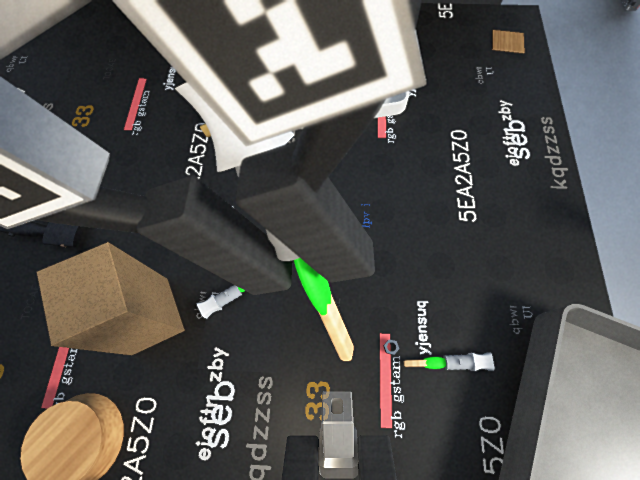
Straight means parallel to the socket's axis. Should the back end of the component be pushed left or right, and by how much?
Right, 18°
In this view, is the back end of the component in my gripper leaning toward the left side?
Yes
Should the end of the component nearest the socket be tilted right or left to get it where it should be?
left
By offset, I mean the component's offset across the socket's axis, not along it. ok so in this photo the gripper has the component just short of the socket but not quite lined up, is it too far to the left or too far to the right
too far to the right
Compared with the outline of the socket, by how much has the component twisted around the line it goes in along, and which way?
Clockwise, 12°.
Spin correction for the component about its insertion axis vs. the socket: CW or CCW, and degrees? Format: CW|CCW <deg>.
CCW 12
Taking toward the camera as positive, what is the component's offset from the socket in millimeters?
6.3 mm
